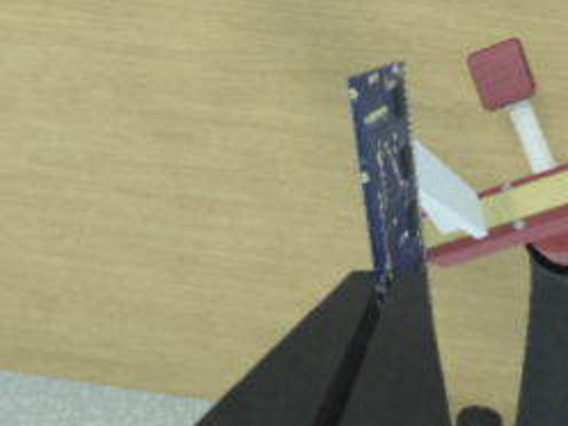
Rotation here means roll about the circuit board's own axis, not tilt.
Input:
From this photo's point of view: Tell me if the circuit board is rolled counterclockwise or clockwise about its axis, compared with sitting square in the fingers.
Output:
counterclockwise

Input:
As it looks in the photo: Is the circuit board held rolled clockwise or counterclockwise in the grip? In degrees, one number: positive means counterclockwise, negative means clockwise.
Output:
+7
